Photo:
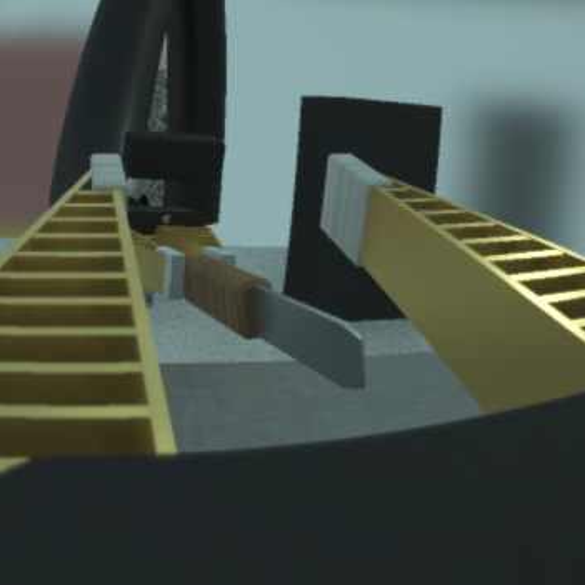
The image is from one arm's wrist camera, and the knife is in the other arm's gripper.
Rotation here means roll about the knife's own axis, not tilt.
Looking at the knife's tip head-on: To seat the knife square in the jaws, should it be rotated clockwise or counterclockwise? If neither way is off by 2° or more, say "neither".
Clockwise
